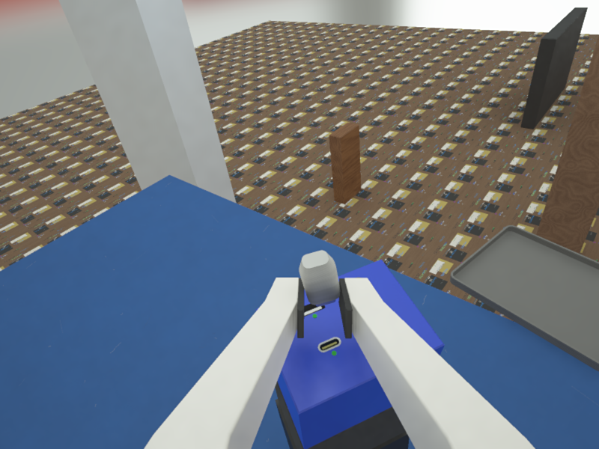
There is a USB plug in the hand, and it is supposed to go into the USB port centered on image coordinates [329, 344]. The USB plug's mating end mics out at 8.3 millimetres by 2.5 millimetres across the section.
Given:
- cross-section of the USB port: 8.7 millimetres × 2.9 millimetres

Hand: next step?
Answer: Swing the USB plug's tail end 7° right and 4° to the far side, pivoting on its leading end. Roll it 12° counterclockwise, as seen from its tail end. Move the USB plug 1.4 mm right and 8.5 mm to the near side. Then guide it straight in.

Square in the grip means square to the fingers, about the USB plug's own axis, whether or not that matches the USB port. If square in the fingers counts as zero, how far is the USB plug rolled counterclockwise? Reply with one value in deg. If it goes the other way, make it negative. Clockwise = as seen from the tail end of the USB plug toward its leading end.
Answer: 13
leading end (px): (325, 302)
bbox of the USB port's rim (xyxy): [319, 338, 339, 350]
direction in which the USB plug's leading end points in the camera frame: [0.17, 0.63, 0.76]
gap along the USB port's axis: 19.2 mm
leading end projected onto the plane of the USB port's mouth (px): (326, 325)
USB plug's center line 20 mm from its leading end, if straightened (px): (325, 272)
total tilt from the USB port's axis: 7°
